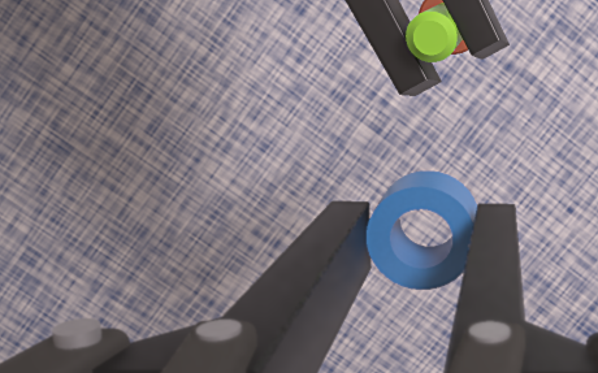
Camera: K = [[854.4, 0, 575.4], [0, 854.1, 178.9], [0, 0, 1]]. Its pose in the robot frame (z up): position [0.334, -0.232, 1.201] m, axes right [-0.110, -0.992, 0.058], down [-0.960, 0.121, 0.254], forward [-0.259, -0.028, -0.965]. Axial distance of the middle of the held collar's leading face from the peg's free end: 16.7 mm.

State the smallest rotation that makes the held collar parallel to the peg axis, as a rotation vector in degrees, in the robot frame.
[0, 0, 0]

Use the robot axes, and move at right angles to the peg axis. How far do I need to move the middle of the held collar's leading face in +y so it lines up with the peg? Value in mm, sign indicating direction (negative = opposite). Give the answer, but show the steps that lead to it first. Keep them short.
Move right ≈ -0.1 mm, along [-0.11, -0.99, 0.00]
Move down in the image ≈ -33.3 mm, along [-0.99, 0.11, 0.01]
y: -0.1 × -0.99 + -33.3 × 0.11 = -3.6 mm
Final answer: -3.6

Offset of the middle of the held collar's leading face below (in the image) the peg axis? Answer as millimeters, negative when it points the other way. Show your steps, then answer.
Leading end at (429, 219), peg at (430, 37)
Gap along the axis ≈ 16.7 mm
Pushed straight on, it lands at (437, 196)
Its miss has a component of 158.3 px down in the image
Scale that way ≈ 4.75 px/mm
Offset = 158.3 / 4.75 = 33.3 mm
Final answer: 33.3

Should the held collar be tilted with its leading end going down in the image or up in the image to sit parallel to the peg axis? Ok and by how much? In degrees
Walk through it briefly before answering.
Leading end at (429, 219)
10 mm back along its center line: (422, 235)
If it were straight, that would be at (422, 235)
The difference has a component of 0.0 px down in the image
At about 5.23 px/mm, that's 0.0 / 5.23 = 0.0 mm
Its back end leans asin(0.0 / 10) = 0° that way
Final answer: 0°

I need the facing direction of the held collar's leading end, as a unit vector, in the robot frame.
[-0.01, 0.00, -1.00]

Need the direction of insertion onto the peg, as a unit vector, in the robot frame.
[-0.01, 0.00, -1.00]

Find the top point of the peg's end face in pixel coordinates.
(429, 20)

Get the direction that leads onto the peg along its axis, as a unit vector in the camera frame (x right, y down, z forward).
[-0.05, -0.25, 0.97]

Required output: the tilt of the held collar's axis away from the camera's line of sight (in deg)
18

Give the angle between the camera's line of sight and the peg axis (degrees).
8
